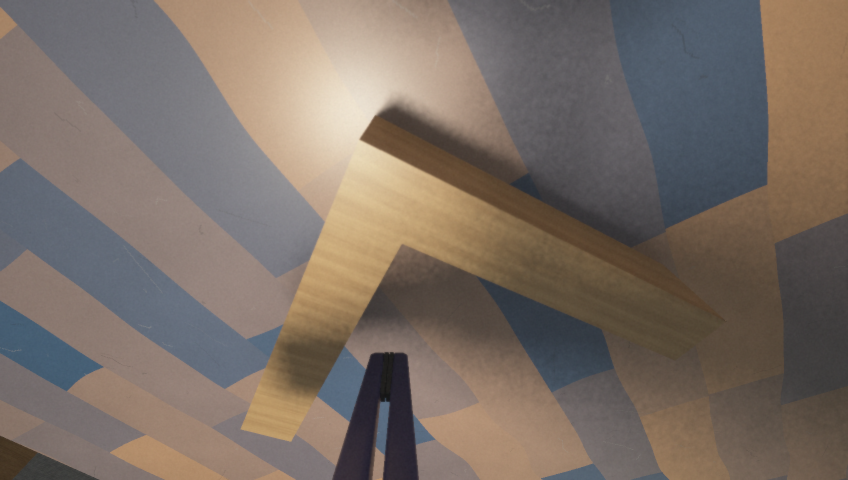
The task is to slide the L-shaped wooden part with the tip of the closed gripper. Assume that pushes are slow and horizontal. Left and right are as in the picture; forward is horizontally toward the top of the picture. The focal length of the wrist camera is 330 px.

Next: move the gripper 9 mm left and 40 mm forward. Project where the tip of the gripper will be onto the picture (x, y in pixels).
[351, 264]

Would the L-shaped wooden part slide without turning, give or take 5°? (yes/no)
no

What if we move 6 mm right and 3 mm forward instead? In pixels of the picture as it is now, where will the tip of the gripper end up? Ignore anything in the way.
[405, 350]

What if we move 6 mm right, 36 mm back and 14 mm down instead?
[408, 385]

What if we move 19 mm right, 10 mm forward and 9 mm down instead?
[441, 317]

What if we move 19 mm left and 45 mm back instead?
[349, 427]

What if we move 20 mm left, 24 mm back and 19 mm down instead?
[351, 359]

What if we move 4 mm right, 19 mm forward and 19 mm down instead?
[402, 282]

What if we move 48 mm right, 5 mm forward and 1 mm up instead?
[525, 348]
